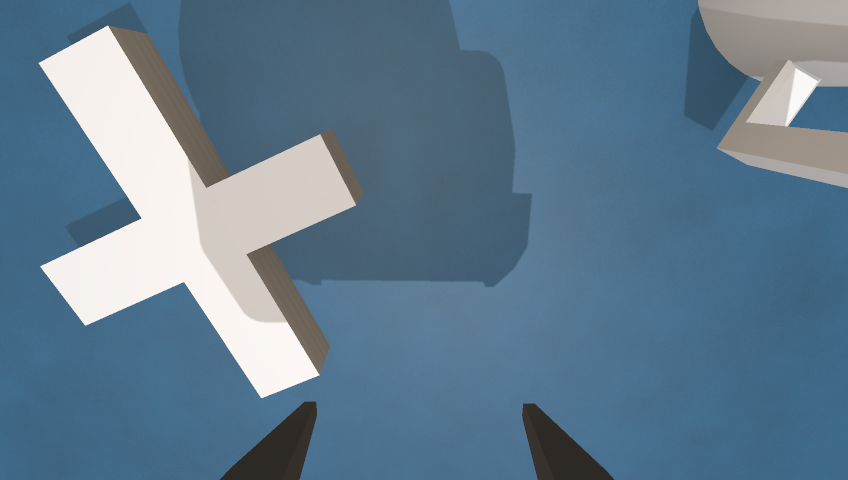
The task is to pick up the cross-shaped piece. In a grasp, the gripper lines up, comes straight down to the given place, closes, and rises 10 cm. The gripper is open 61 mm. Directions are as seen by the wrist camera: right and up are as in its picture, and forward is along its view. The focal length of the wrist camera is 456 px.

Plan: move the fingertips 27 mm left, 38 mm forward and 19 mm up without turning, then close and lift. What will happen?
A finger hits the cross-shaped piece on the way in.
